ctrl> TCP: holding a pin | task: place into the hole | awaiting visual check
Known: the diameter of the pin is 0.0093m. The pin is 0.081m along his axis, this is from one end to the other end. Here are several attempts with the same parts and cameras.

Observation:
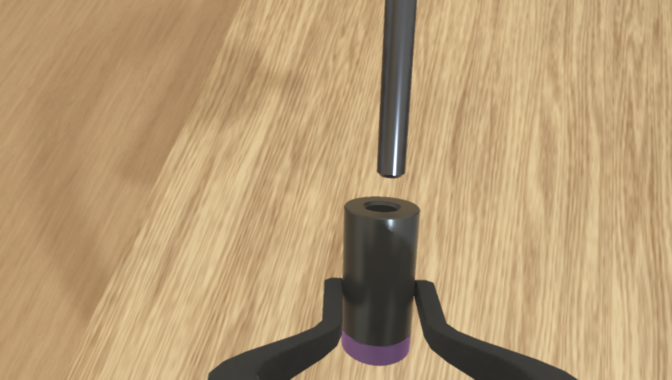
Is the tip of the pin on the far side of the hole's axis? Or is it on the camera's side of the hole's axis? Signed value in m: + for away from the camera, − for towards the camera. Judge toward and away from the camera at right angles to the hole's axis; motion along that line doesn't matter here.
0.010
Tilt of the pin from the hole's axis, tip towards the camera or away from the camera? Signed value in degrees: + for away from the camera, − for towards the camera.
1
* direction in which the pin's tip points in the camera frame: [-0.02, 0.97, 0.26]

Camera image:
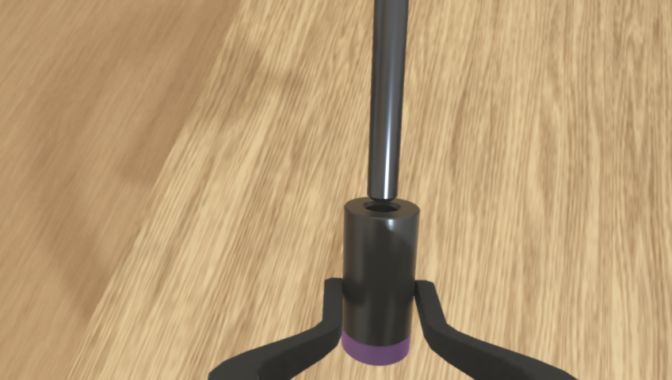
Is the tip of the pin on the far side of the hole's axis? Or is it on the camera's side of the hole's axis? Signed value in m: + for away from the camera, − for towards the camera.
0.000
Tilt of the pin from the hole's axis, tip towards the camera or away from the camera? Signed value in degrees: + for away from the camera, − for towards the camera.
0
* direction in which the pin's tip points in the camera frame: [-0.01, 0.97, 0.25]

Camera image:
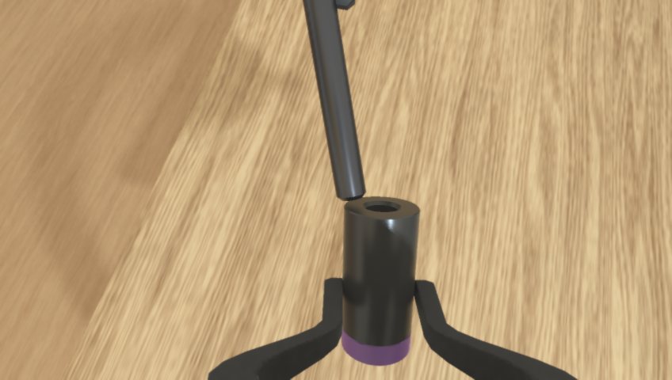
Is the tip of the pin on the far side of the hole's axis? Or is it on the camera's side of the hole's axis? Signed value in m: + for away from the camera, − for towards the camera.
0.000
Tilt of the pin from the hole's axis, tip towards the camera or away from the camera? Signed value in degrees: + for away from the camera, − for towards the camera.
-4
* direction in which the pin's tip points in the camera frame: [0.17, 0.97, 0.16]

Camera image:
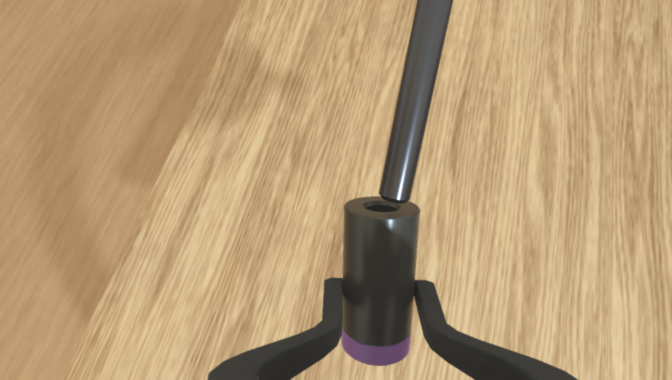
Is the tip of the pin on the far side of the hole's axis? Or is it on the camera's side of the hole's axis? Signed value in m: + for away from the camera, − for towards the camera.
-0.004
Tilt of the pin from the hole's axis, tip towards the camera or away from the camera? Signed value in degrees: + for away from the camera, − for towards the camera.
-5
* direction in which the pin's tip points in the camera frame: [-0.17, 0.97, 0.19]
